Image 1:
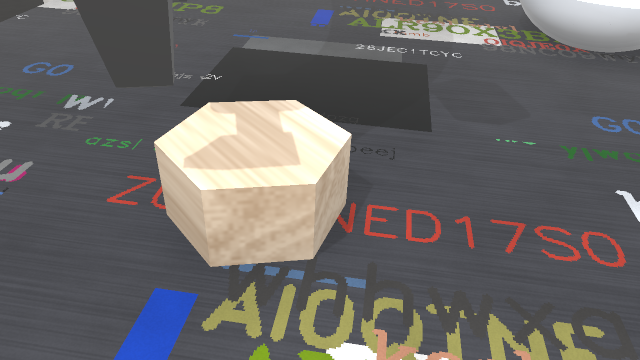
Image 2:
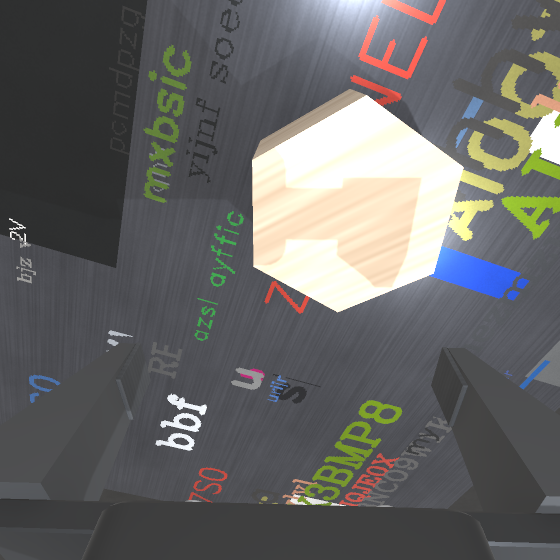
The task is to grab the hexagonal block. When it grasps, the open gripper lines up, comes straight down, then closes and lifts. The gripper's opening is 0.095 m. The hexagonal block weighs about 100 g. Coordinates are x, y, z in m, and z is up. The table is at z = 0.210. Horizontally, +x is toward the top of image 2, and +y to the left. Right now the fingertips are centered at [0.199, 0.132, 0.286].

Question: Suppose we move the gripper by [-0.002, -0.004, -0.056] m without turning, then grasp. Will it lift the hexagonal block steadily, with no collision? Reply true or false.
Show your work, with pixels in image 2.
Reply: Open fingertips: [196, 280] and [401, 282]
Their height above the table: 0.020 m
Way in: clear.
The fingers overlap it by 0.018 m from their tips.
They only catch its edge, so the first finger pushes it aside.
Answer: false
